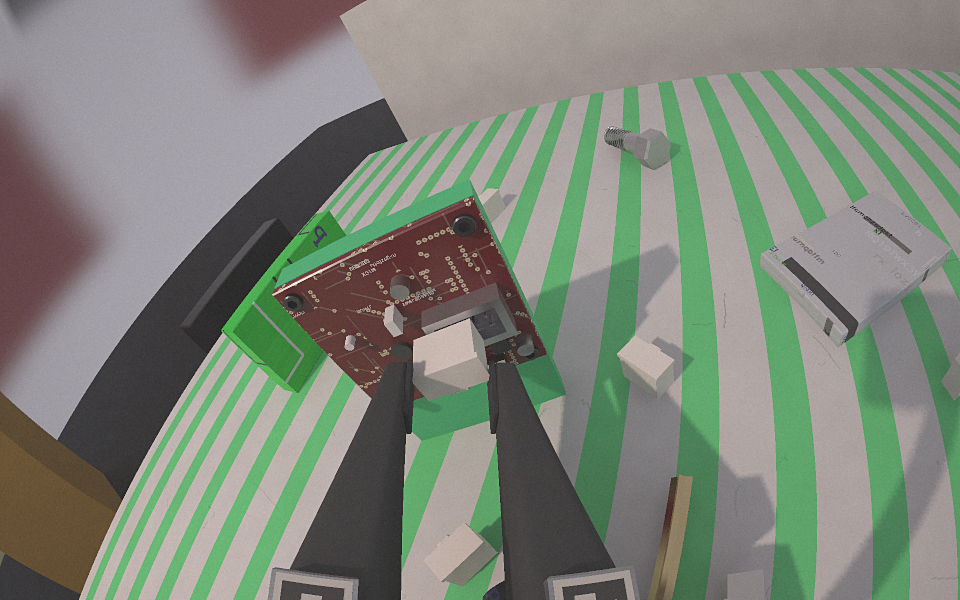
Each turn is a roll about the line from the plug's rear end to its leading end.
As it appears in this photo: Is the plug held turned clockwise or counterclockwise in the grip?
Counterclockwise
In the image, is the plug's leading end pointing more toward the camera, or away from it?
Away
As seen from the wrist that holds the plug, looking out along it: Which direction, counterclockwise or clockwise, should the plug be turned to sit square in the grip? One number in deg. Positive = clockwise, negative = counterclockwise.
26
